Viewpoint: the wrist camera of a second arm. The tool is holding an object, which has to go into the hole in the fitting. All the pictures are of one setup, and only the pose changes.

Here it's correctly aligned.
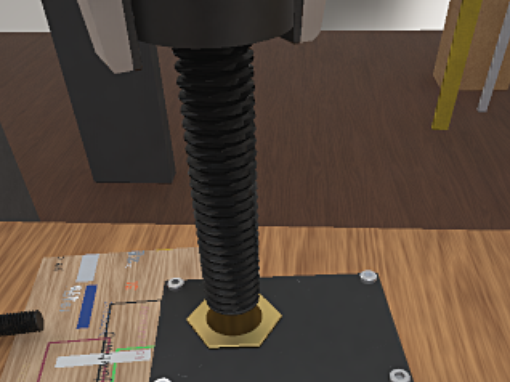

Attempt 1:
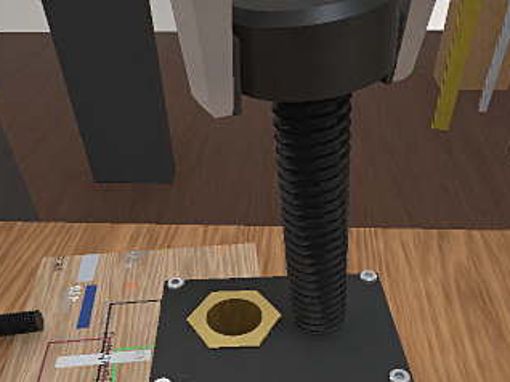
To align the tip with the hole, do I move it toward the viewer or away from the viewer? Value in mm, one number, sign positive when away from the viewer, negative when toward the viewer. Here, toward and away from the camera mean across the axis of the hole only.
+2
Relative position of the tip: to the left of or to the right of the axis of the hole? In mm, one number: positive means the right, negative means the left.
+31
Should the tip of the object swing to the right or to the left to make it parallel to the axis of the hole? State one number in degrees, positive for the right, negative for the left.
-6

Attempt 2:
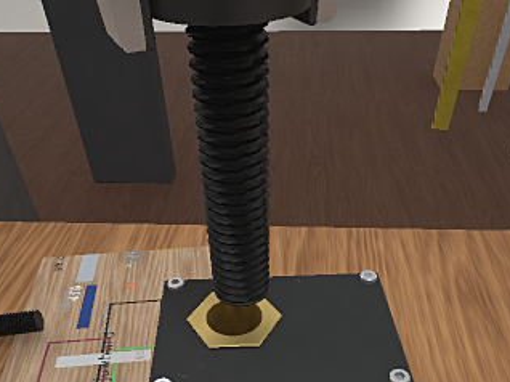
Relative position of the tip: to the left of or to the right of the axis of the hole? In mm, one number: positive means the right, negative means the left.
+3
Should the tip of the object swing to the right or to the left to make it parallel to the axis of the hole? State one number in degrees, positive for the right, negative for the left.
0

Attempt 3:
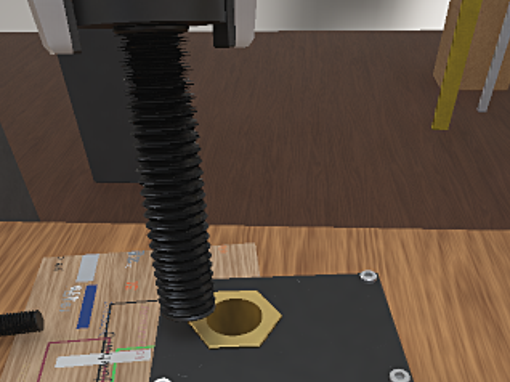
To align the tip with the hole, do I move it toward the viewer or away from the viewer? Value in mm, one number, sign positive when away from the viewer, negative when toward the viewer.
+3
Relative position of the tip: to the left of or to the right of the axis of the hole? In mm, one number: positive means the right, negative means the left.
-16

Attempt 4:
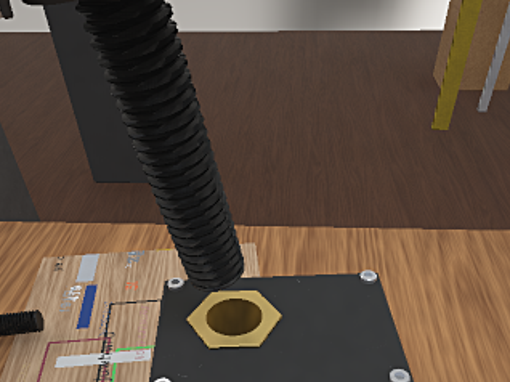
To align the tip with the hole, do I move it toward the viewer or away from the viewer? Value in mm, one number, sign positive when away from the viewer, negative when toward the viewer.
+2
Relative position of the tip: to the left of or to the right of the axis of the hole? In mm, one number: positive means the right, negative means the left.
-5
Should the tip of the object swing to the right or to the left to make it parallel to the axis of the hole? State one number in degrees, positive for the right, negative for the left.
-11

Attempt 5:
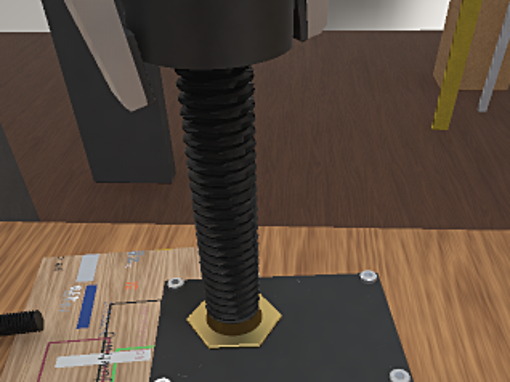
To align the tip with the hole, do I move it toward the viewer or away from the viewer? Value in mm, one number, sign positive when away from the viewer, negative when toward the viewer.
0
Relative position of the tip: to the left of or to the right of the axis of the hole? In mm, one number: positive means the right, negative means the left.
0
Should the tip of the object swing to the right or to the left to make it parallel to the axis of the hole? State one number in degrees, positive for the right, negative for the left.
0
